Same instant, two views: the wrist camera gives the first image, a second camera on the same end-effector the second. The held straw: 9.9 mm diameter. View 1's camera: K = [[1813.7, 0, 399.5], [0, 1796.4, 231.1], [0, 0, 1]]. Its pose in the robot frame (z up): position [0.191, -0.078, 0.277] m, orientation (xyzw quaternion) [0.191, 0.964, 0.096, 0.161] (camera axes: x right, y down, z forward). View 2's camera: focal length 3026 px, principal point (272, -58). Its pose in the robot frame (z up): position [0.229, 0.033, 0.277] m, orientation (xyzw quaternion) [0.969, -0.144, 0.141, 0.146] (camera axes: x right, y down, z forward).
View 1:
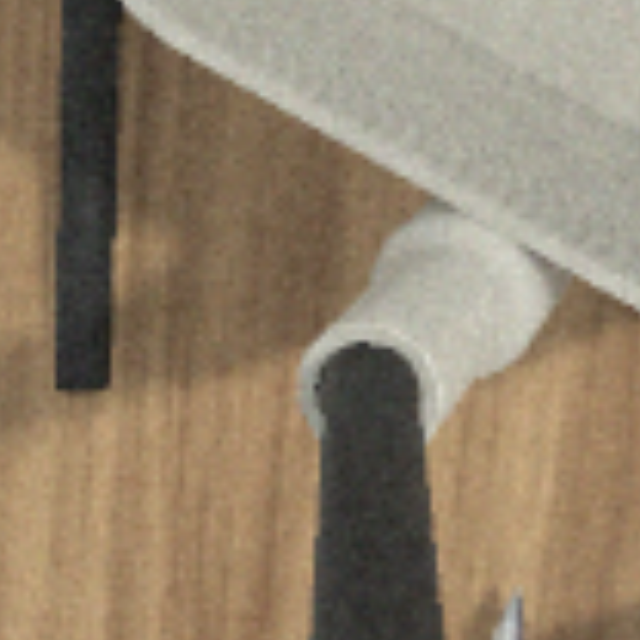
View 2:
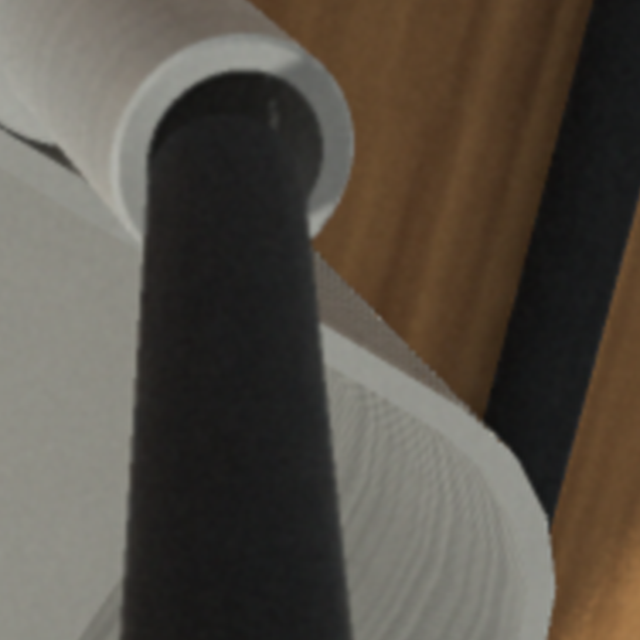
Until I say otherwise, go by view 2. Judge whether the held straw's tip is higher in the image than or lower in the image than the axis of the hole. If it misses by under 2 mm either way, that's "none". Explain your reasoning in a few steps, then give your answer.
Tip at (226, 190), hole at (235, 158)
Gap along the axis ≈ 2.0 mm
Pushed straight in, it lands at (216, 179)
Its miss has a component of 19.1 px toward the bottom of the picture
Scale that way ≈ 15.08 px/mm
Offset = 19.1 / 15.08 = 1.3 mm
=> none
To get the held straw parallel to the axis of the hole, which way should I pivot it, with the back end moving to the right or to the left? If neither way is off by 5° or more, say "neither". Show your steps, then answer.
Tip at (226, 190)
50 mm back along its center line: (233, 527)
If it were straight, that would be at (545, 528)
The difference has a component of 298.6 px to the left
At about 20.34 px/mm, that's 298.6 / 20.34 = 14.7 mm
Its back end leans asin(14.7 / 50) = 17° that way, so its tip points to the right
=> right
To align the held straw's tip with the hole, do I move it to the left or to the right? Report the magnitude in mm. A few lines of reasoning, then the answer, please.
Tip at (226, 190), hole at (235, 158)
Gap along the axis ≈ 2.0 mm
Pushed straight in, it lands at (216, 179)
Its miss has a component of 19.4 px to the left
Scale that way ≈ 15.27 px/mm
Offset = 19.4 / 15.27 = 1.3 mm
=> right, 1.3 mm
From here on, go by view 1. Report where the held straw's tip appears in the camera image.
(371, 388)
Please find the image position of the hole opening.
(367, 394)
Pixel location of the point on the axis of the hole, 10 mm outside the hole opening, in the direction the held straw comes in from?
(339, 427)
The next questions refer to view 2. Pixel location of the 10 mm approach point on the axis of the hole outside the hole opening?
(286, 210)
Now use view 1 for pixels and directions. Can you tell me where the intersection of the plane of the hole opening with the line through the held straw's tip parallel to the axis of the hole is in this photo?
(377, 382)
